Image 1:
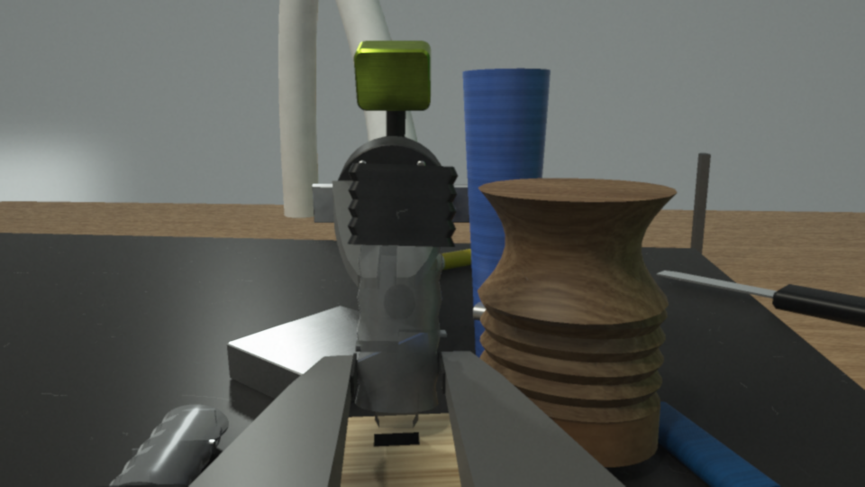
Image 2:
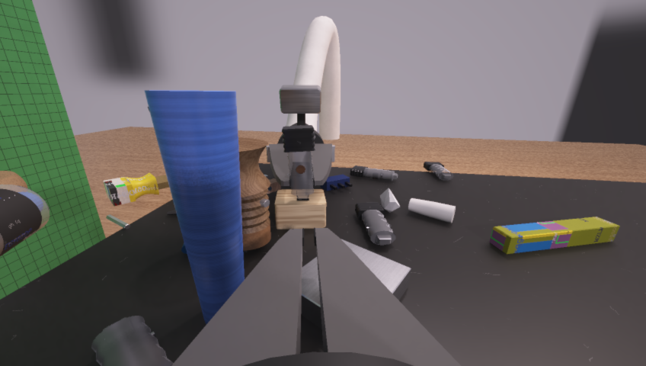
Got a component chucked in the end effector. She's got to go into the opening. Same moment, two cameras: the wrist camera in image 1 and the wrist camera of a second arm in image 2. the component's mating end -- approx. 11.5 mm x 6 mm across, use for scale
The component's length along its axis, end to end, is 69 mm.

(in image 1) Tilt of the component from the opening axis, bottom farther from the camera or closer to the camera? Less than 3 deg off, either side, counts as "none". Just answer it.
Closer
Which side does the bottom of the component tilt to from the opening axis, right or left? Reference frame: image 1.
Left
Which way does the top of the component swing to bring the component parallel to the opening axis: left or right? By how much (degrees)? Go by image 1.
Left, 3 deg
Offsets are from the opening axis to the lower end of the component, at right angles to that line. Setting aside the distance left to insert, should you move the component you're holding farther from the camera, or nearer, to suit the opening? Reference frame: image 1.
Nearer
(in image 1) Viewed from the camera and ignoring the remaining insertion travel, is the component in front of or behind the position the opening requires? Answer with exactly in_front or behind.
behind
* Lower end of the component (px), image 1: [396, 424]
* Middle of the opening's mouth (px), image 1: [396, 439]
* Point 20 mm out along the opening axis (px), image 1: [394, 369]
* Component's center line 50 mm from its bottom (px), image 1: [401, 239]
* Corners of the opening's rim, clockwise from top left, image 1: [374, 433], [418, 431], [419, 444], [373, 446]
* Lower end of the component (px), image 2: [302, 197]
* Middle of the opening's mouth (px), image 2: [302, 199]
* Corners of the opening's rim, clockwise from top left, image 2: [296, 198], [308, 198], [309, 200], [296, 200]
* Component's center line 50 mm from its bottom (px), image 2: [299, 148]
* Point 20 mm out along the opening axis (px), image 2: [302, 180]
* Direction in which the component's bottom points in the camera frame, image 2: [0.03, 0.90, 0.44]
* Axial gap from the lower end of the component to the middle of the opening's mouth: 2.8 mm
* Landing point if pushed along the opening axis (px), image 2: [303, 200]
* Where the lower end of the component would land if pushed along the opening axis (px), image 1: [396, 434]
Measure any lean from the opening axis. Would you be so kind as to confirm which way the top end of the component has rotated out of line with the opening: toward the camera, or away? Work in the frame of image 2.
Toward
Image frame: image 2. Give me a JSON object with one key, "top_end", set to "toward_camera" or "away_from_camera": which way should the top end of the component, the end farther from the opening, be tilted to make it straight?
{"top_end": "away_from_camera"}
